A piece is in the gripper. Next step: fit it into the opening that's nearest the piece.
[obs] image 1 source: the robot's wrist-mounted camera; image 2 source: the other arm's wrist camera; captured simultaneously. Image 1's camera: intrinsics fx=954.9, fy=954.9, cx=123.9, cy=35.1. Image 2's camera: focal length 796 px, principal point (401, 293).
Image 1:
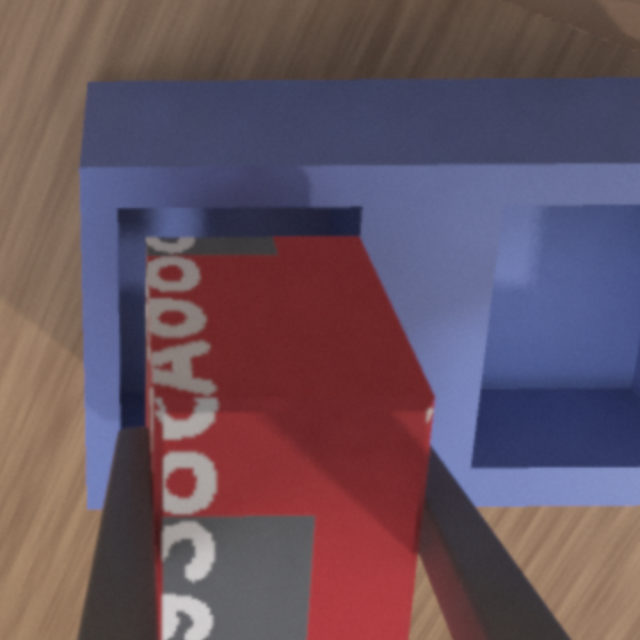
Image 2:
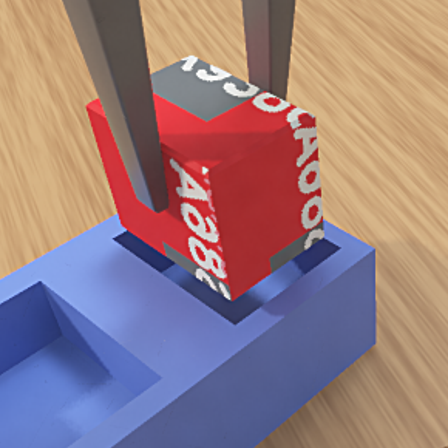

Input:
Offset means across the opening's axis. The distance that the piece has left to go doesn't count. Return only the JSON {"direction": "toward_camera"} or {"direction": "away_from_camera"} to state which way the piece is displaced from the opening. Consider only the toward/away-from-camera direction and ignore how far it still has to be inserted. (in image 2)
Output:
{"direction": "toward_camera"}
